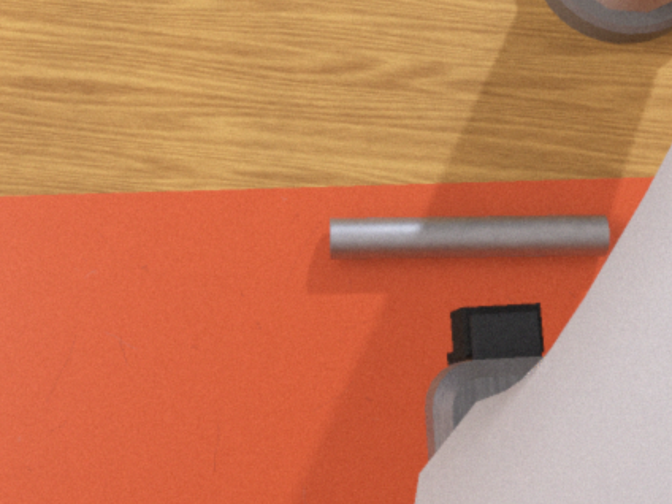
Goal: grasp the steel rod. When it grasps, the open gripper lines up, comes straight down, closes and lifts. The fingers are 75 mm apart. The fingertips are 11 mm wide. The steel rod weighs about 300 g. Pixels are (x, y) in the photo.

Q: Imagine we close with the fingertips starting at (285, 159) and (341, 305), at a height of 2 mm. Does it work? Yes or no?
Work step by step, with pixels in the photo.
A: Way in: clear.
The fingers overlap it by 16 mm from their tips.
They only catch its edge, so the first finger pushes it aside.
Answer: No
